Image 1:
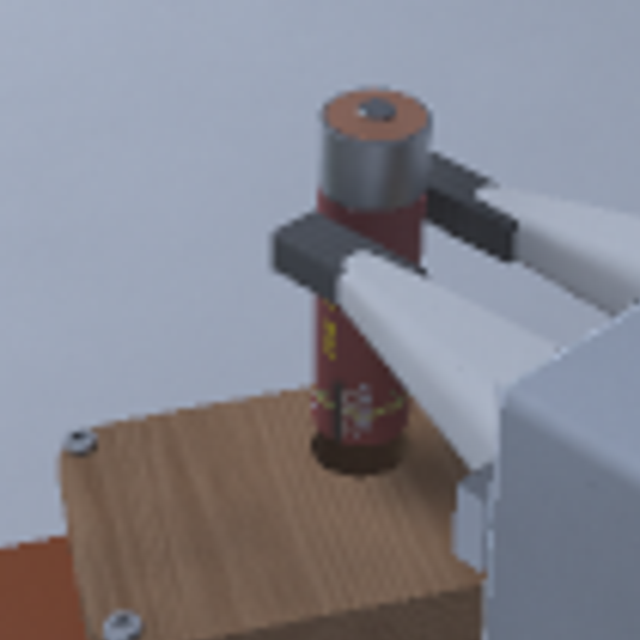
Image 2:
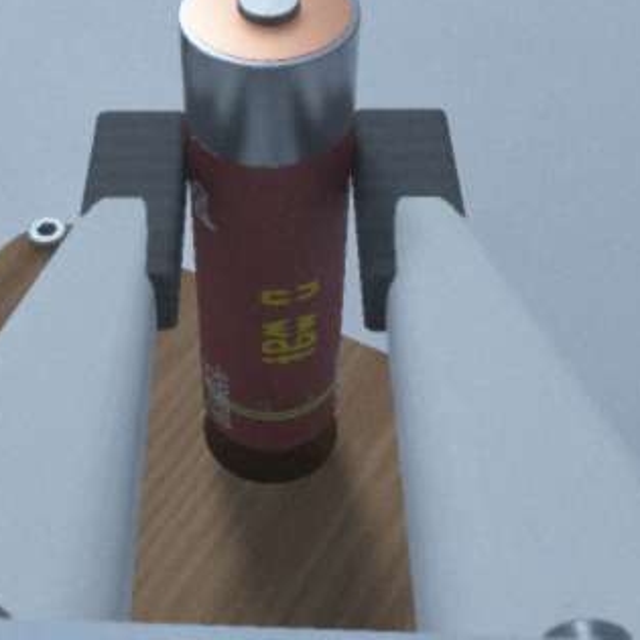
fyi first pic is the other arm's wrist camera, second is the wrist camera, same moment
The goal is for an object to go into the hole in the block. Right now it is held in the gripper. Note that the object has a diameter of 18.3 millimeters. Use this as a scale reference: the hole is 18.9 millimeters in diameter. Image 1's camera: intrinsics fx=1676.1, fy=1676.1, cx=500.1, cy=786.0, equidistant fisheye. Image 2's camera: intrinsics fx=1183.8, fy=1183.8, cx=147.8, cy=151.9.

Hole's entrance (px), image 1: [360, 445]
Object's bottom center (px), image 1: [360, 414]
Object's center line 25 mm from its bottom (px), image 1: [365, 308]
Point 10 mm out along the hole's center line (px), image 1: [359, 403]
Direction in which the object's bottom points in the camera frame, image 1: [-0.09, 0.60, 0.79]
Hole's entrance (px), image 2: [270, 427]
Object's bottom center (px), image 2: [269, 394]
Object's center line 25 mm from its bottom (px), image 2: [269, 273]
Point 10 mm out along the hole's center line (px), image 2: [269, 381]
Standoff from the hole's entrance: 7.4 mm
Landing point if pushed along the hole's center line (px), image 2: [270, 428]
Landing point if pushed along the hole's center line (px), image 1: [360, 445]
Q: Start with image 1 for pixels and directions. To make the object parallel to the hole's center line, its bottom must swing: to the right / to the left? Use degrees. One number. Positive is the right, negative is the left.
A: 2
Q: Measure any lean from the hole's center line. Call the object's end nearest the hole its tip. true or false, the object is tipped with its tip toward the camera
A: false
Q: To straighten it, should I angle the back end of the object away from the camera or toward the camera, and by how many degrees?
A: Away from the camera, 2 degrees
